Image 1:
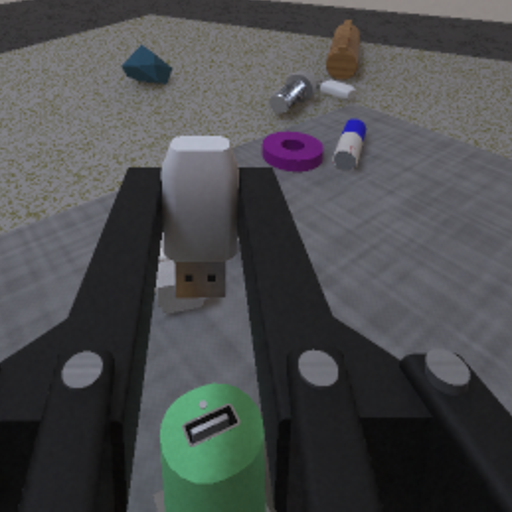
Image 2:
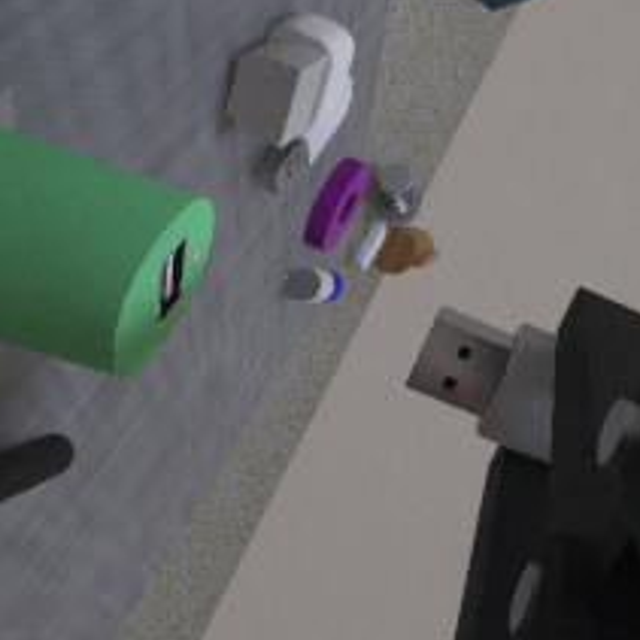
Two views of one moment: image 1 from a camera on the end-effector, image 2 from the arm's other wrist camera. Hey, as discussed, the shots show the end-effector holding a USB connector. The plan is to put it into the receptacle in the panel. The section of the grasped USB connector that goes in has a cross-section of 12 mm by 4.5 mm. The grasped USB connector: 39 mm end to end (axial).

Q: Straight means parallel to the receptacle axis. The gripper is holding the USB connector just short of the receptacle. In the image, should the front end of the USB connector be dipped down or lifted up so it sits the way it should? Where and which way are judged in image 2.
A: down
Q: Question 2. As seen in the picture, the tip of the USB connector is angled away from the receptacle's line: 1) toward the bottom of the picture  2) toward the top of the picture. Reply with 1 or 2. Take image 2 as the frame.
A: 2
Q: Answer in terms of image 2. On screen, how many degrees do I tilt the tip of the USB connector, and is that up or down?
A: 4°, down
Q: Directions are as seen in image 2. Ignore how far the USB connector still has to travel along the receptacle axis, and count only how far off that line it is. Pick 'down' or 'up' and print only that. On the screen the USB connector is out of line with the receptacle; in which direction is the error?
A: up
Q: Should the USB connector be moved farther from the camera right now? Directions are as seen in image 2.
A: No
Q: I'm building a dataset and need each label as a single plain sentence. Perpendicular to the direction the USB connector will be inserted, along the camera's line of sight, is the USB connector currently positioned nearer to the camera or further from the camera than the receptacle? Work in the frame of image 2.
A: It is positioned further from the camera.
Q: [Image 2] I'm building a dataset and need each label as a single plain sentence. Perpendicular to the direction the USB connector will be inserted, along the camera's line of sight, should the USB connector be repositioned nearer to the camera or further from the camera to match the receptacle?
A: It should be repositioned nearer to the camera.
